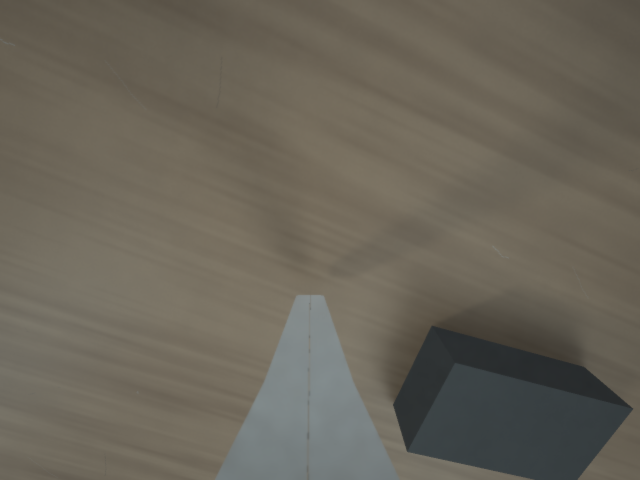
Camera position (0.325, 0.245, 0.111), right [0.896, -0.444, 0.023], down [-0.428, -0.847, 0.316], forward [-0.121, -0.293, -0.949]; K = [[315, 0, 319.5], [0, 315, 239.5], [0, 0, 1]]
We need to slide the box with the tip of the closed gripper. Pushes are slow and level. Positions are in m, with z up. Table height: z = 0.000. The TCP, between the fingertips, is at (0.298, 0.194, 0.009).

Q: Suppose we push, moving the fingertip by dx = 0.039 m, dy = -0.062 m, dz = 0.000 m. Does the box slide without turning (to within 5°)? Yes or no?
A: Yes
